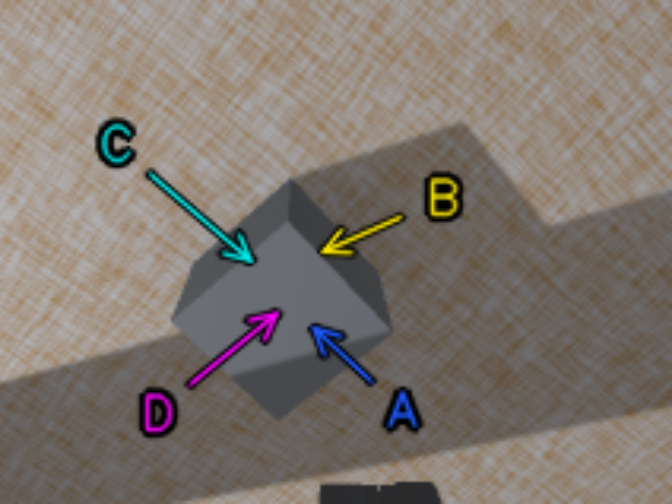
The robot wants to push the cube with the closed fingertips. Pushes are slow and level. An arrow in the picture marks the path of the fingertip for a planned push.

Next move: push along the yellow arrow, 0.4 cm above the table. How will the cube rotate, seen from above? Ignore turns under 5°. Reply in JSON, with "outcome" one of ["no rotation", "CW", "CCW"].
{"outcome": "no rotation"}
